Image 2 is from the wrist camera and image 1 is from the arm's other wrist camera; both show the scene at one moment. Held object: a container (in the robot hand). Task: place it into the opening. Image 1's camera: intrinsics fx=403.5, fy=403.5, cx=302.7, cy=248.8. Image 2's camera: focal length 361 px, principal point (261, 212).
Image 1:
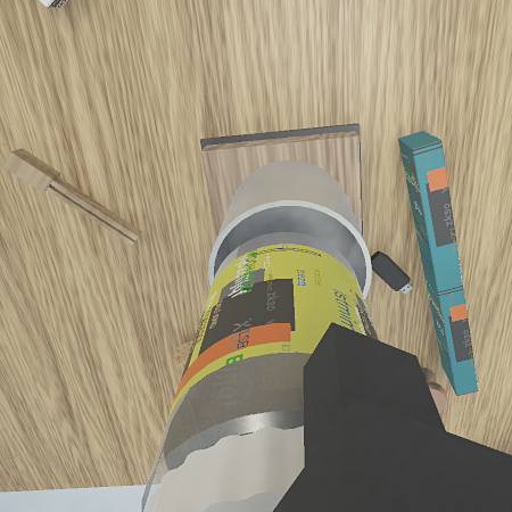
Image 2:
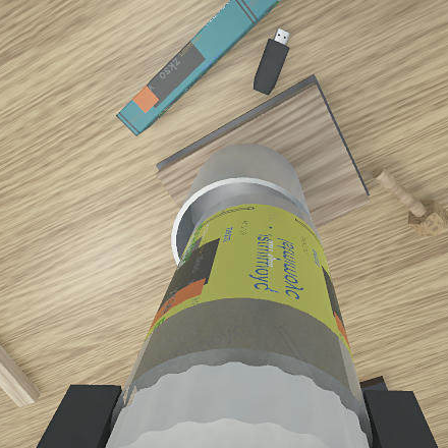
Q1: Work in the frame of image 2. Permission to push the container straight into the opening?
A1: No. Swing the container's tail end 2.0° right, pivoting on its leading end. Shift the container 5.7 mm left. Then slide it straight in.
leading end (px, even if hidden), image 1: (285, 298)
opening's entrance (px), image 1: (290, 277)
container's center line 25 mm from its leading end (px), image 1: (286, 334)
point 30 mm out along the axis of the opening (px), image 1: (290, 319)
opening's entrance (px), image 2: (243, 246)
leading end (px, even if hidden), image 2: (255, 253)
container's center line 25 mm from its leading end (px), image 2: (253, 285)
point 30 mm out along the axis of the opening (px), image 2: (241, 282)
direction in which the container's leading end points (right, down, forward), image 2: [0.03, -0.40, 0.92]
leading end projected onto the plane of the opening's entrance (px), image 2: (256, 245)
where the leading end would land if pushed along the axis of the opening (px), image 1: (286, 288)
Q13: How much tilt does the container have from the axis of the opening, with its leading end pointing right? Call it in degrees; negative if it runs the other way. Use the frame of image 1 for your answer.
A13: -1.0
